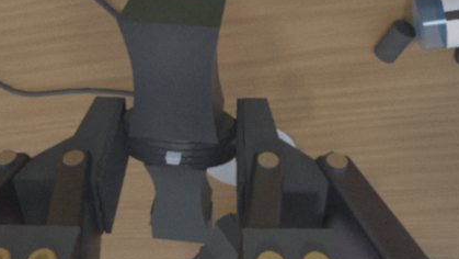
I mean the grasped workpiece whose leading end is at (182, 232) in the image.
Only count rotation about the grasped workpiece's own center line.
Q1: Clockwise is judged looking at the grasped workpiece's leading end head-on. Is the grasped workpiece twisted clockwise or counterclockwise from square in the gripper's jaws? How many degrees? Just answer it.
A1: counterclockwise, 5°

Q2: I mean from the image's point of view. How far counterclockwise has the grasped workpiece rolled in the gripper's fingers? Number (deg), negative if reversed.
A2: -5

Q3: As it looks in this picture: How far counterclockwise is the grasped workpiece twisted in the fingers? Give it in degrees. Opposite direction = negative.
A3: -5
